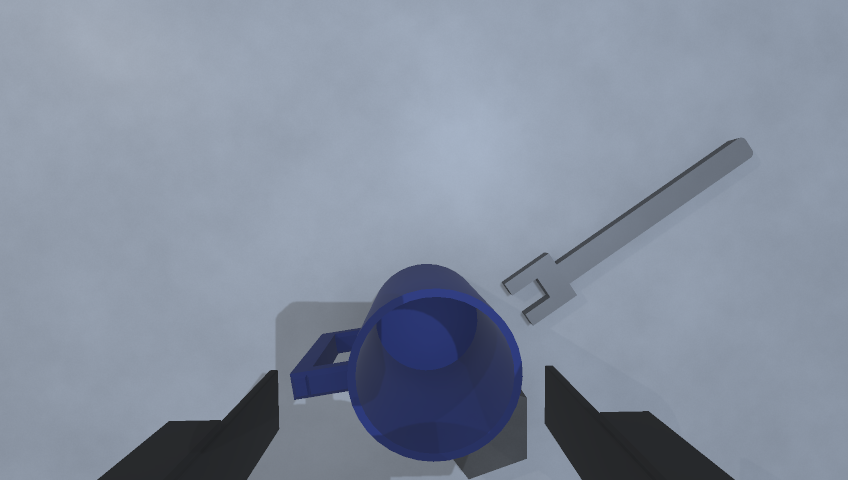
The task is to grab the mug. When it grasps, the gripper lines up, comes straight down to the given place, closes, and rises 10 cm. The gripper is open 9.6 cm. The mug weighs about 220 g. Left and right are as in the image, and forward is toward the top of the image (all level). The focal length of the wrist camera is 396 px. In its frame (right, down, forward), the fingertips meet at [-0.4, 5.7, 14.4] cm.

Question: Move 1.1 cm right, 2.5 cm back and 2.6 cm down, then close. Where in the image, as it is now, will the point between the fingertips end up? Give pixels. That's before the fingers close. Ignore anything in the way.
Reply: [437, 427]

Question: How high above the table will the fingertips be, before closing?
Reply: 9.2 cm

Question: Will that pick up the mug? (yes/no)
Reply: yes

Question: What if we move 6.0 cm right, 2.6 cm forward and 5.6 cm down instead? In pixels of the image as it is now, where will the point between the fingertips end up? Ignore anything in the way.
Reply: [530, 296]

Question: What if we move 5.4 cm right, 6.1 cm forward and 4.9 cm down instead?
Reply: [523, 227]

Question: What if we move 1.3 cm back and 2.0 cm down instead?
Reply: [412, 405]

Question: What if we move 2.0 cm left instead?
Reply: [357, 397]

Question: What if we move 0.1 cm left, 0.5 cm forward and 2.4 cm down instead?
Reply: [409, 360]

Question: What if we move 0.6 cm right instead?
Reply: [430, 396]

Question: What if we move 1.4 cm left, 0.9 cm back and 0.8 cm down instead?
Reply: [376, 411]

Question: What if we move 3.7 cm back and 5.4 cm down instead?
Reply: [412, 421]
